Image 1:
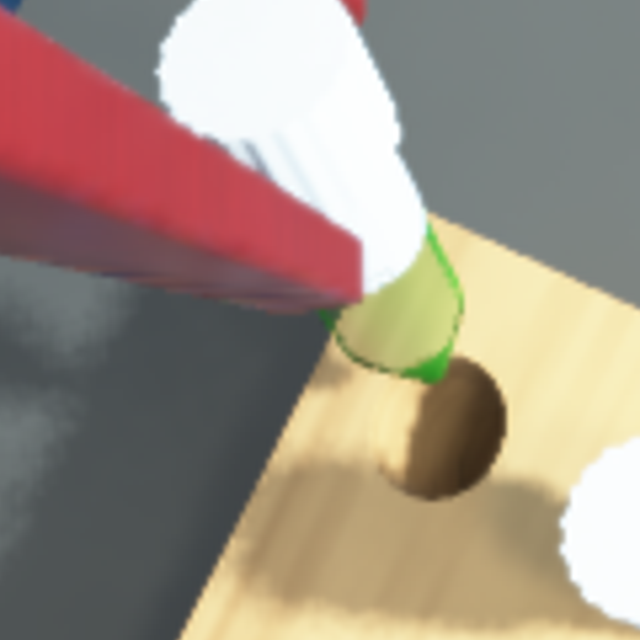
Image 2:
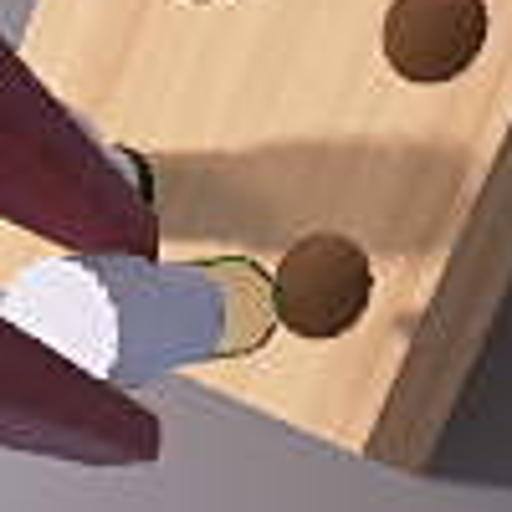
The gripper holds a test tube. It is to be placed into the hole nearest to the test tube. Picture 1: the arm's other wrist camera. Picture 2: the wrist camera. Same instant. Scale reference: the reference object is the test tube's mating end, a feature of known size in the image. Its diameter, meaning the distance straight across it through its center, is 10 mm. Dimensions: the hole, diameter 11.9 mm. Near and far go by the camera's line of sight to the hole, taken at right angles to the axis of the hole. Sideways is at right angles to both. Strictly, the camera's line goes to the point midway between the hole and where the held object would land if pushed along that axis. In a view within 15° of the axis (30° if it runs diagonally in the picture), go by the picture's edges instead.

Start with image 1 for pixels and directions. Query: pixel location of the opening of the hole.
(437, 426)
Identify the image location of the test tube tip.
(430, 369)
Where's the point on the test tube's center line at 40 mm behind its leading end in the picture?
(260, 66)
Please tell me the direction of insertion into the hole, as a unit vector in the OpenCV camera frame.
[0.38, 0.12, 0.92]
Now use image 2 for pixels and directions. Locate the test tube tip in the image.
(277, 300)
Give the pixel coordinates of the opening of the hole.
(321, 286)
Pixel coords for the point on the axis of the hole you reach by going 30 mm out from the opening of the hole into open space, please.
(211, 219)
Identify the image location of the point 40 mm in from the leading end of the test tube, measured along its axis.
(66, 328)
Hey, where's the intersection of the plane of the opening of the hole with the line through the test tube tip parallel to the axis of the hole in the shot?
(301, 314)
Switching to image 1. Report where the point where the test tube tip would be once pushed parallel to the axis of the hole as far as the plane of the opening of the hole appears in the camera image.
(466, 390)
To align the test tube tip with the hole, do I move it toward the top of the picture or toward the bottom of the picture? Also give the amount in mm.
down, 4 mm
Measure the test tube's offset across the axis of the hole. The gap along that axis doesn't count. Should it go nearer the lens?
No
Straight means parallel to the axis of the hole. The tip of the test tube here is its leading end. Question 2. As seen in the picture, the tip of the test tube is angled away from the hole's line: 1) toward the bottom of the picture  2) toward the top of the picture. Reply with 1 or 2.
1
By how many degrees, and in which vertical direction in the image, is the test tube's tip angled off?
16° down
